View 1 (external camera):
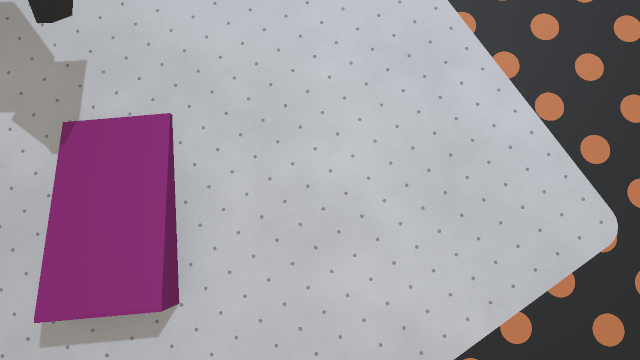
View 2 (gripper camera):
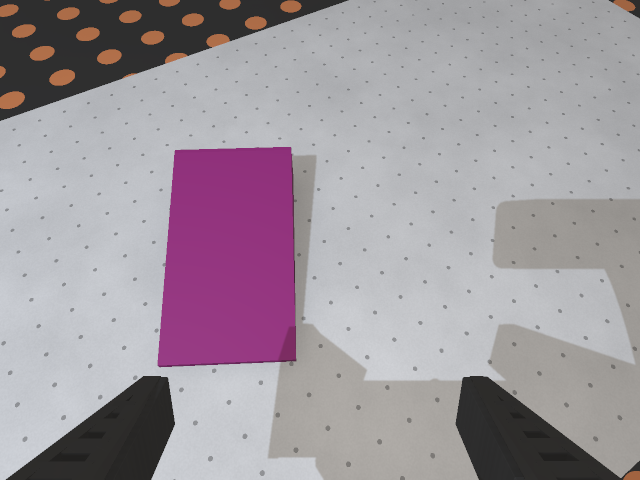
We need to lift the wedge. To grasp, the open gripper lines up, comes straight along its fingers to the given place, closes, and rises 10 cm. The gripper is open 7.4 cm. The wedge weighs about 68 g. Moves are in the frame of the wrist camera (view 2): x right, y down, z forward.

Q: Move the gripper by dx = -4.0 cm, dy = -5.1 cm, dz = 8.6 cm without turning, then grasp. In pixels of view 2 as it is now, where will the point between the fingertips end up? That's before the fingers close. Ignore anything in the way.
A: (232, 220)

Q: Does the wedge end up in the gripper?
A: Yes

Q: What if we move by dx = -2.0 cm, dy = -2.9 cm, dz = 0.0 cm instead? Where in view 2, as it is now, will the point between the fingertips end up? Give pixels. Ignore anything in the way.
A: (239, 290)

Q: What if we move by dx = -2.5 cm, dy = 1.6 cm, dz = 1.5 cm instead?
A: (233, 436)

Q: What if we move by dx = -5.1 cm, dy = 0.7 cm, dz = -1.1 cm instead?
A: (95, 449)

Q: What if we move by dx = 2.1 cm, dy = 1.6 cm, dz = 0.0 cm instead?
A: (395, 463)

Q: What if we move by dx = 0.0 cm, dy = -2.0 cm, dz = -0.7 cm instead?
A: (315, 328)

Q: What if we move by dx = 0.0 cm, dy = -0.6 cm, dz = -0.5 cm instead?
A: (315, 382)

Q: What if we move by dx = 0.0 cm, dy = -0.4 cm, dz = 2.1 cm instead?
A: (316, 361)
